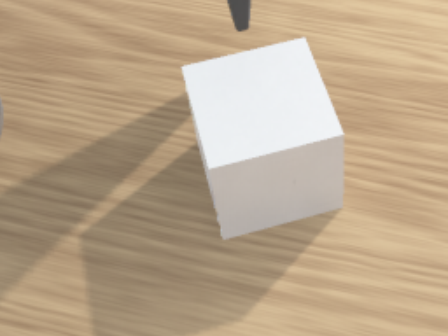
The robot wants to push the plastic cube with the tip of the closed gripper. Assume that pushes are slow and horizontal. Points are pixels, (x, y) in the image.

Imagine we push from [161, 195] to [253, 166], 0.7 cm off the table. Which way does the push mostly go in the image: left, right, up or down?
right

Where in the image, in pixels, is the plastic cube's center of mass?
[264, 138]

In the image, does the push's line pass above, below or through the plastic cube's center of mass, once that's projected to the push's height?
Through it

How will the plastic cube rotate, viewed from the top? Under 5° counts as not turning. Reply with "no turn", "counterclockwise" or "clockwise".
no turn
